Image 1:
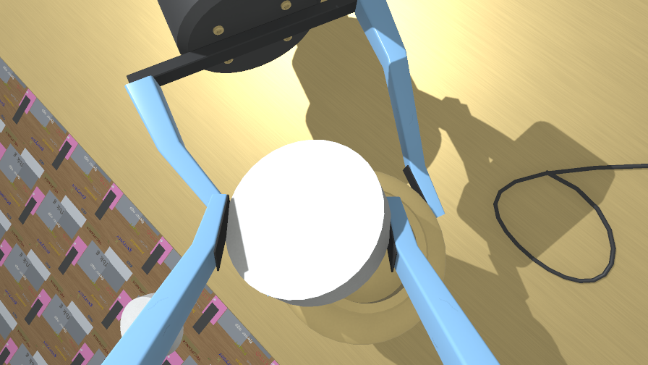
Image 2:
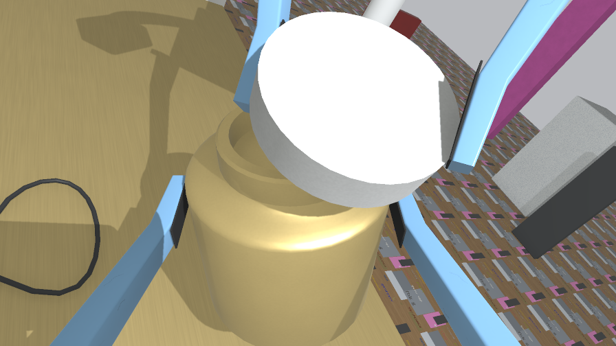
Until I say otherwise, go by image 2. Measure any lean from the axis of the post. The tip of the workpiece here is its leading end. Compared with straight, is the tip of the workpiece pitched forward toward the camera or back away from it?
The tip is pitched back away from the camera.
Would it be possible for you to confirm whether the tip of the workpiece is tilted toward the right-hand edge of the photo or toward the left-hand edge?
It is tilted toward the left-hand edge.
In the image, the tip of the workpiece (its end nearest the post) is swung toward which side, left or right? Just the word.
left
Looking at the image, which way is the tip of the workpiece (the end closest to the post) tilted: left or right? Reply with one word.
left
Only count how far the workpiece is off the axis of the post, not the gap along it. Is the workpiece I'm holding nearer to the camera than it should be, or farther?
It's nearer than it should be.
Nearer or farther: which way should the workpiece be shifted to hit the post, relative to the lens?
Farther
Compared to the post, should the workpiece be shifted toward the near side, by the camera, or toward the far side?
Toward the far side, 13.5 mm.
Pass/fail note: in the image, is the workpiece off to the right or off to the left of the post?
Off to the right
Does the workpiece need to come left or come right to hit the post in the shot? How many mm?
Left, 17.4 mm
